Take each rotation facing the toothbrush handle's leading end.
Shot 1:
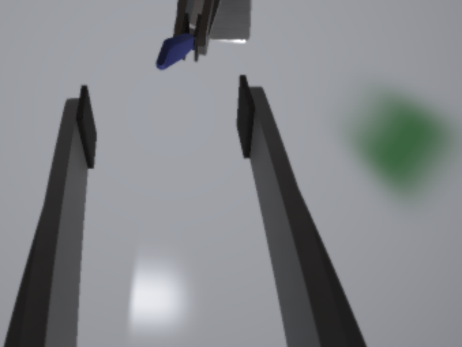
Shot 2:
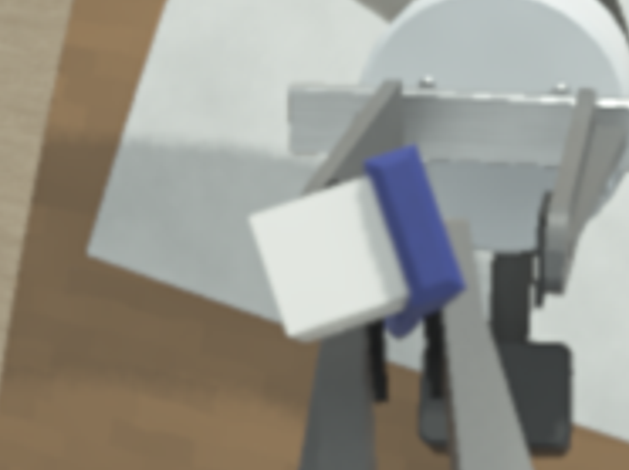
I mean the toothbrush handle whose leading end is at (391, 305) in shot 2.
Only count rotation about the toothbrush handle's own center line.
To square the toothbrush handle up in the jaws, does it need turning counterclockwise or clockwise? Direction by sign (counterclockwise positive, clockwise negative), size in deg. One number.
+15
